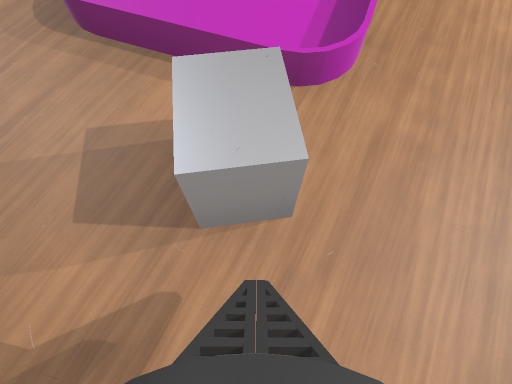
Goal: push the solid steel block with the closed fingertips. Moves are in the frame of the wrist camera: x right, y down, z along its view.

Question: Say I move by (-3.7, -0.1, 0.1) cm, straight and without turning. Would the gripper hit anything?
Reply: No

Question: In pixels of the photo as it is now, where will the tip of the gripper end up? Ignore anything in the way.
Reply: (166, 281)

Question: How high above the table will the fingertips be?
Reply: 3.9 cm

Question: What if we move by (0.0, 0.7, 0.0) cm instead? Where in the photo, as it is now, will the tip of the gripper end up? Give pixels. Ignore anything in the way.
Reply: (256, 302)

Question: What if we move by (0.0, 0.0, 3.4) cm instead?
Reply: (256, 264)

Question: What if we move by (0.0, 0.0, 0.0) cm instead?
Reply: (256, 286)

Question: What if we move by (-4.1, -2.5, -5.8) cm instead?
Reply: (69, 251)
